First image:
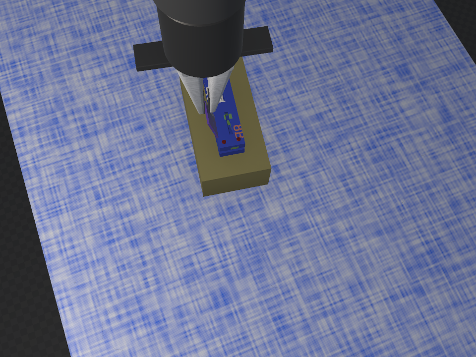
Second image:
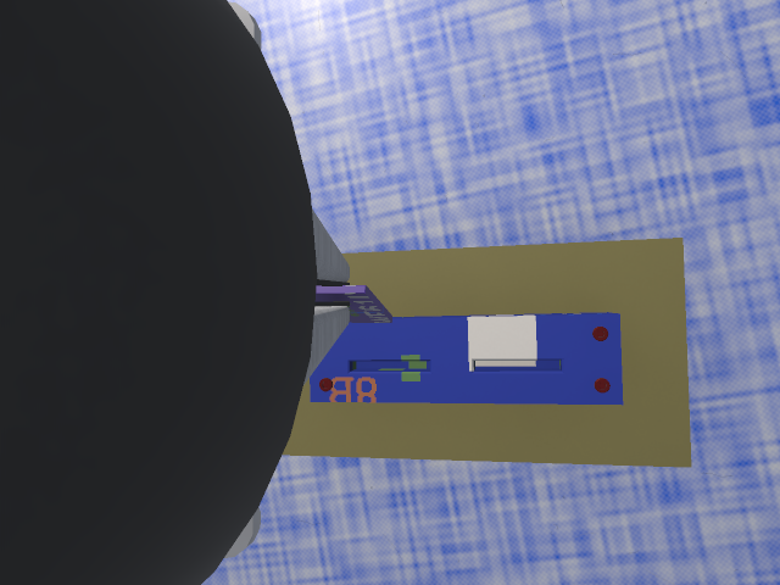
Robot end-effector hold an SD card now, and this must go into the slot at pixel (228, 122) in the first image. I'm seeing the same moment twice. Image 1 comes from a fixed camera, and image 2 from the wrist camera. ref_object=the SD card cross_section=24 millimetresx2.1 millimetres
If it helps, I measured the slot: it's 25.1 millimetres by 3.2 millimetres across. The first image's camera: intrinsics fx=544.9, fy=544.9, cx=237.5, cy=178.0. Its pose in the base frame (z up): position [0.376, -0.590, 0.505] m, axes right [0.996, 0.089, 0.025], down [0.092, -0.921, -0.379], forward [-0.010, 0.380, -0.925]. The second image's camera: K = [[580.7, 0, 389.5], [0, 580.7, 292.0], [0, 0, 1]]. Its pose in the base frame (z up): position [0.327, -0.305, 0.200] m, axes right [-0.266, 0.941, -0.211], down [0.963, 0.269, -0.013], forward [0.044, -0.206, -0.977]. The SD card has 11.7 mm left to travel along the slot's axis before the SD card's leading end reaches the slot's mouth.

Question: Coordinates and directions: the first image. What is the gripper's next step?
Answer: Swing the SD card's tail end 14.4 degrees right and 2.3 degrees away from the camera, pivoting on its leading end. Shift the SD card 1.31 cm right and 1.09 cm away from the camera. Then push it straight in.
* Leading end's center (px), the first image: (215,126)
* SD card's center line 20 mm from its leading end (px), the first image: (209,117)
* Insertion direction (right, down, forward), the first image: [-0.03, 0.38, 0.93]
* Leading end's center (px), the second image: (351,319)
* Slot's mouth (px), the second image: (389,366)
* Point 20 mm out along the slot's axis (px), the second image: (373,374)
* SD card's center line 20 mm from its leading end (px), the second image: (331,302)
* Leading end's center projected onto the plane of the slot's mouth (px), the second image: (362,318)
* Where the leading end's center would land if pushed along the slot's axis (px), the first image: (215,132)
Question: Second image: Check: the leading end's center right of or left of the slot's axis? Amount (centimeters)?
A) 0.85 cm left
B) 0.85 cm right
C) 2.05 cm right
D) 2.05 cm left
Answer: A
